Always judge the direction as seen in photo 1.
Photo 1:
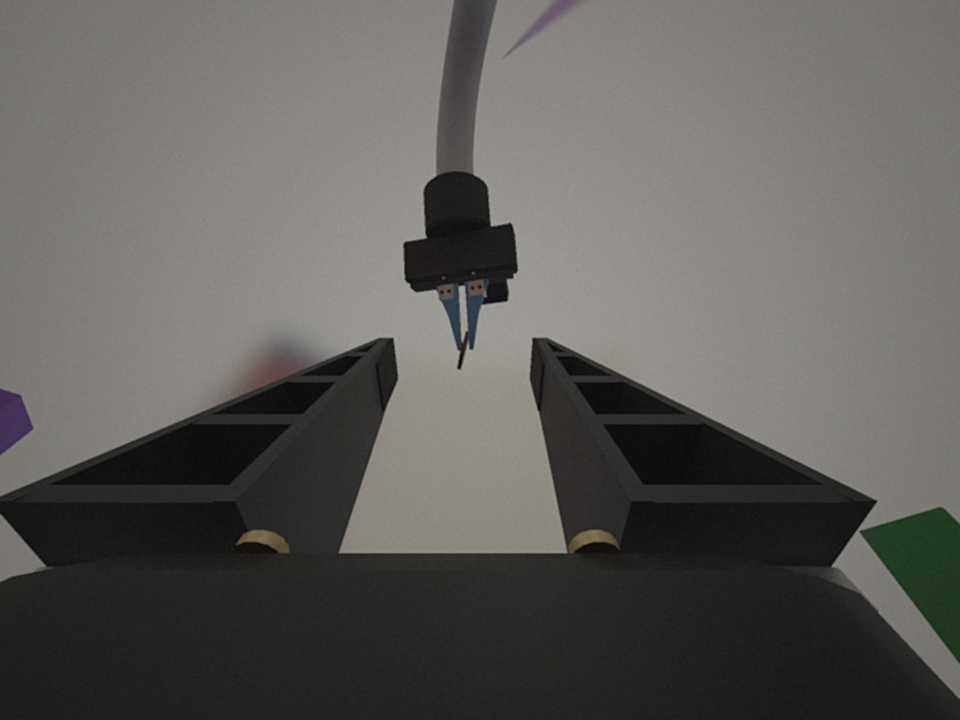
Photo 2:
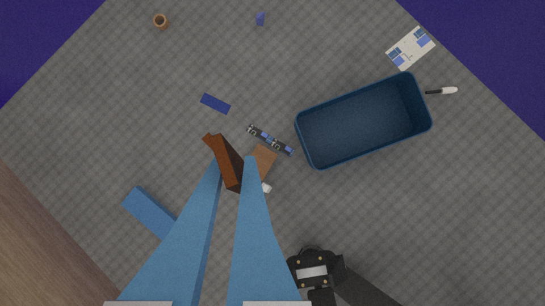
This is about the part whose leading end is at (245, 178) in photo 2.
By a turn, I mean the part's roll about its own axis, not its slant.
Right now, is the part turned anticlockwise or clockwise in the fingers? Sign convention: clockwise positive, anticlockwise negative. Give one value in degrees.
+21
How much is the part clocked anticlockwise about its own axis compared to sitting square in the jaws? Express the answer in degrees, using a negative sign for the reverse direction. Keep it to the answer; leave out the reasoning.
-21
